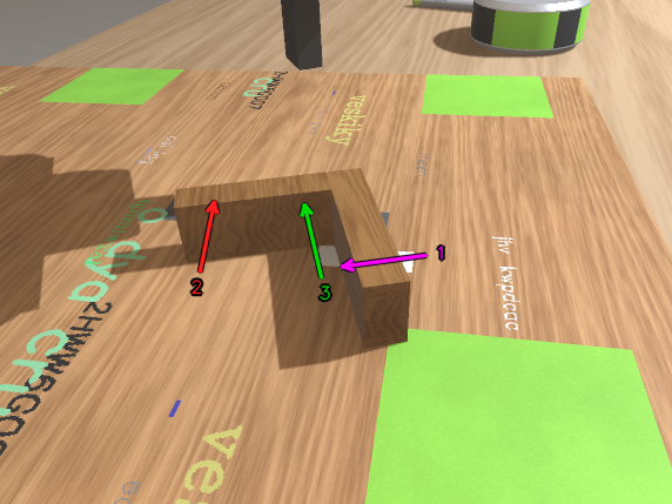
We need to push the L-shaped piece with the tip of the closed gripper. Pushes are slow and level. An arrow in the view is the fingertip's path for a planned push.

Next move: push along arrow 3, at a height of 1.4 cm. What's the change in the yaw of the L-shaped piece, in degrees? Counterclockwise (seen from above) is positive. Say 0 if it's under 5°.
0
